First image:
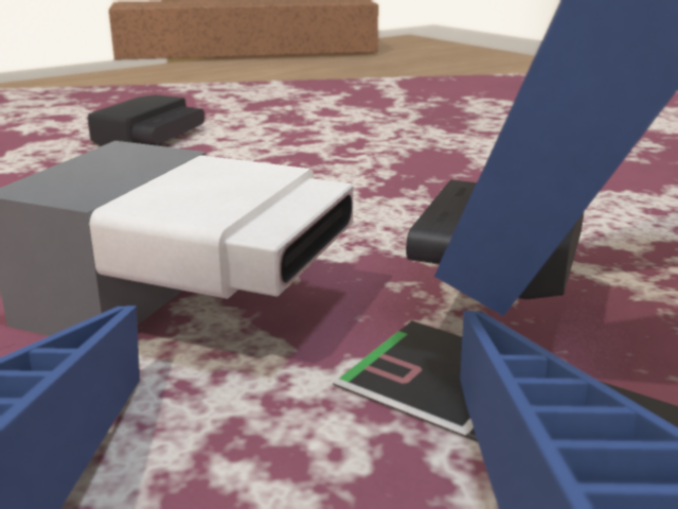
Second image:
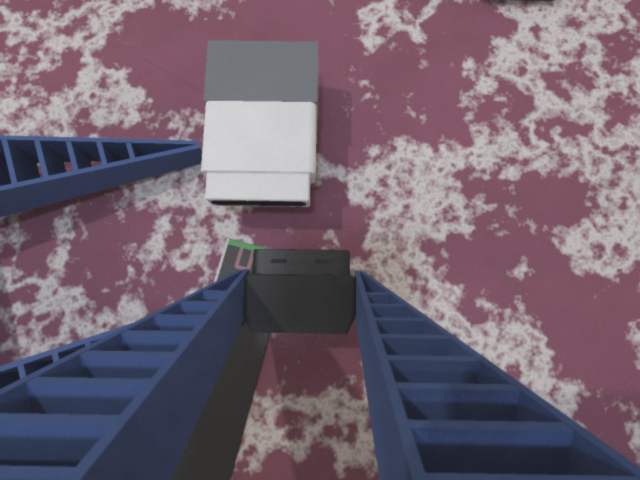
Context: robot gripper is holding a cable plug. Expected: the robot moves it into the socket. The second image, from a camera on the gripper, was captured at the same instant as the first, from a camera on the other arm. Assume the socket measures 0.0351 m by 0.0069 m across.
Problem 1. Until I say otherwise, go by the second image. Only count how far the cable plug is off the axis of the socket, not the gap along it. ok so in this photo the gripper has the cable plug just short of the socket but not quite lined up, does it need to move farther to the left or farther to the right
farther to the left
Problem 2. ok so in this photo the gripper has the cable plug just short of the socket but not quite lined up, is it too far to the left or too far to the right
too far to the right
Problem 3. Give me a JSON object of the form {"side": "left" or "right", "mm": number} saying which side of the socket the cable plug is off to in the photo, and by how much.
{"side": "right", "mm": 16.2}
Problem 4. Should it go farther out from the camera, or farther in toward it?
Farther out from the camera, 2.5 mm.
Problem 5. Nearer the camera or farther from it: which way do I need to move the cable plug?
Farther from it.
